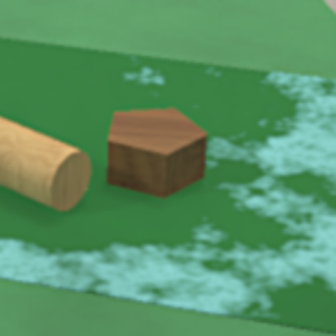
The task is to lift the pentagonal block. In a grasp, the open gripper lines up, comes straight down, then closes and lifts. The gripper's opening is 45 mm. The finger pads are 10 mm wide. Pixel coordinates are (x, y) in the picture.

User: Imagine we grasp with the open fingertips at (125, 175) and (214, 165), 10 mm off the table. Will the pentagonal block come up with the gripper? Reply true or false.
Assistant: false
